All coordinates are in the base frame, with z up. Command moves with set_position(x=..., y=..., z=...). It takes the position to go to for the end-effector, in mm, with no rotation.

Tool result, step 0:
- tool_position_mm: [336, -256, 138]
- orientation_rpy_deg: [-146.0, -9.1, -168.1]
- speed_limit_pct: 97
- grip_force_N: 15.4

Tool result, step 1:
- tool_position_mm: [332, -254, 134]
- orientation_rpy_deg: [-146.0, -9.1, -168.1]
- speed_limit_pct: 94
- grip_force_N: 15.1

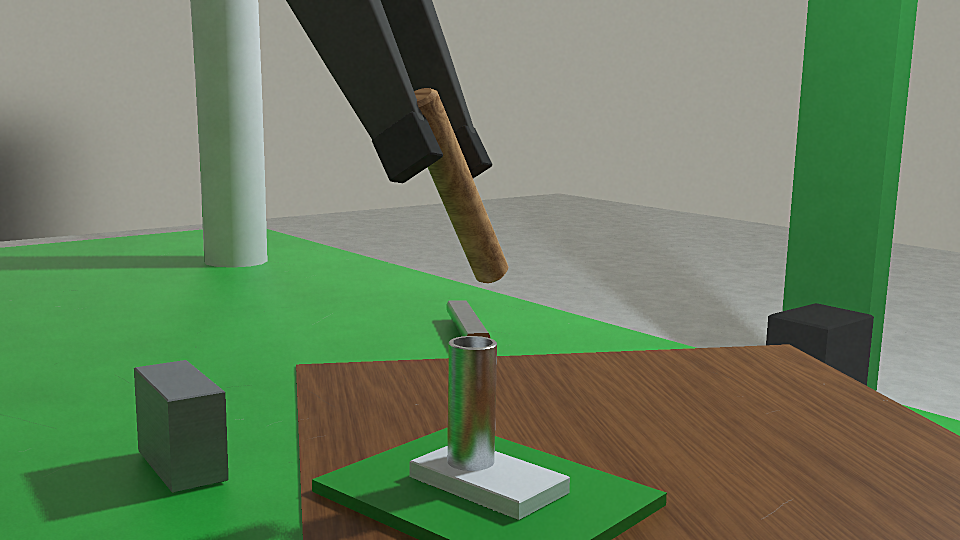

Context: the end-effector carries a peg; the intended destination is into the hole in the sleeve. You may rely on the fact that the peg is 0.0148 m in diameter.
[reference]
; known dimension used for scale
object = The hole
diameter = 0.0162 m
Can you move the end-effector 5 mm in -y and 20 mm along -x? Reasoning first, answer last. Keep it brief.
Now at [332, -254, 134]
Move by [-20, -5, 0]
x: 332 - 20 = 312
y: -254 - 5 = -259
z: 134 + 0 = 134
So: set_position(x=312, y=-259, z=134)
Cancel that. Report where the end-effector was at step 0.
[336, -256, 138]
